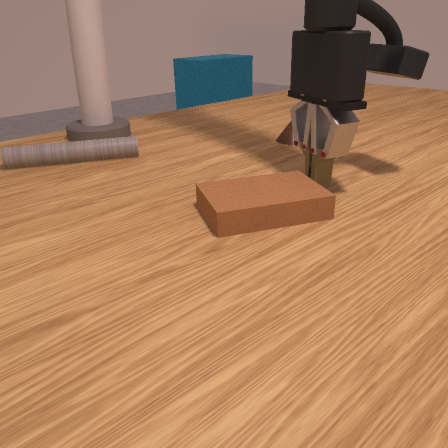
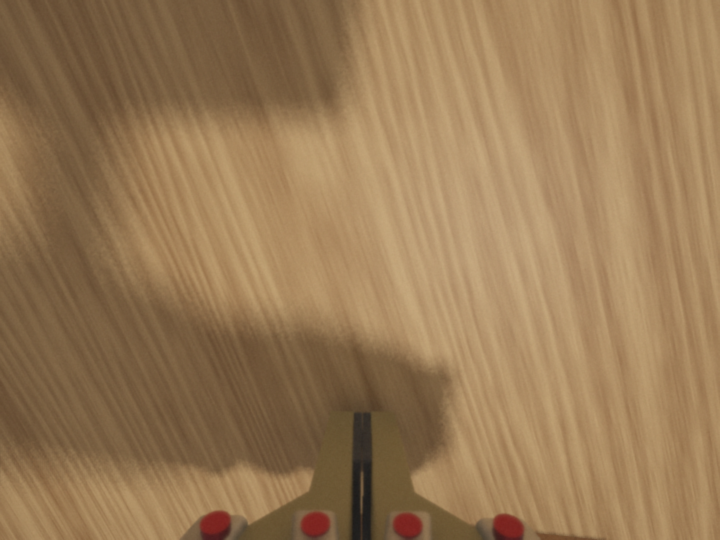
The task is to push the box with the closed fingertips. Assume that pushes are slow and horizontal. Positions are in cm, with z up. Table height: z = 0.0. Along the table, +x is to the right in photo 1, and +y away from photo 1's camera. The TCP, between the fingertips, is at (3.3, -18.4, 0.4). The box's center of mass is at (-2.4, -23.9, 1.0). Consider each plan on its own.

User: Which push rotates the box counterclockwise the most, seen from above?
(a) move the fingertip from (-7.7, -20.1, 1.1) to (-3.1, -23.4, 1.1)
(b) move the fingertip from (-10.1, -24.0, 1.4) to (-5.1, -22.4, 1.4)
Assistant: (a)
